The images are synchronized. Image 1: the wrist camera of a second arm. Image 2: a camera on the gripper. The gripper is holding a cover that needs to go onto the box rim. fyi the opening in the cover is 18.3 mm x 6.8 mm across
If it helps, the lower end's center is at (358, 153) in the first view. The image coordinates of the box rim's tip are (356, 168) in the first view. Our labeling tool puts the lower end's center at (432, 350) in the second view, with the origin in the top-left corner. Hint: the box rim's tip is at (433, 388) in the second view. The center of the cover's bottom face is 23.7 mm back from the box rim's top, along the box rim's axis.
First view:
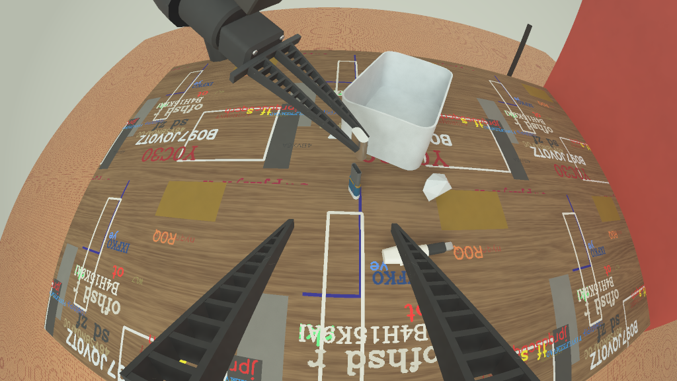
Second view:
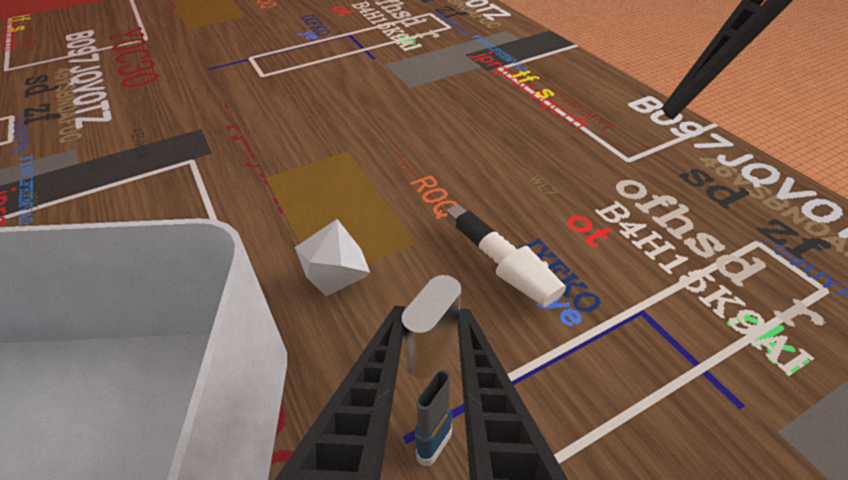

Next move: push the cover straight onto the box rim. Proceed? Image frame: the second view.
Yes. It's lined up and straight, so slide it straight on.
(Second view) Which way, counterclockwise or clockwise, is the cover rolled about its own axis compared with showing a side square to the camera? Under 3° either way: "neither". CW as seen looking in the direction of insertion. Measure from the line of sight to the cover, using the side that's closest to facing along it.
clockwise
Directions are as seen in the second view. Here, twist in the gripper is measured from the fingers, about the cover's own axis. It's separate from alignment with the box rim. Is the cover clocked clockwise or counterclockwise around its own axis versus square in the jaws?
clockwise
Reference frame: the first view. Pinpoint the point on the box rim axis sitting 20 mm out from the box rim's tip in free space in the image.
(357, 155)
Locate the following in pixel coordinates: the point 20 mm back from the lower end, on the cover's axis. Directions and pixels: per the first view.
(359, 138)
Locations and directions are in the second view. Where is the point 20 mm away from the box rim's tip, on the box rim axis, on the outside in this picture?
(432, 357)
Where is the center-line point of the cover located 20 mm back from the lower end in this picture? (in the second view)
(432, 311)
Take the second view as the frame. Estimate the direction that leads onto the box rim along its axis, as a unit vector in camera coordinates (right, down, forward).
[0.02, 0.69, 0.72]
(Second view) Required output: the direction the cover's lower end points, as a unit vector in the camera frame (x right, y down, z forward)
[0.02, 0.69, 0.72]
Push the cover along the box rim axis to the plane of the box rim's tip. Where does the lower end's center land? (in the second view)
(433, 388)
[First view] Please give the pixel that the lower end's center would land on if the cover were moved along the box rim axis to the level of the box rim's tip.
(356, 168)
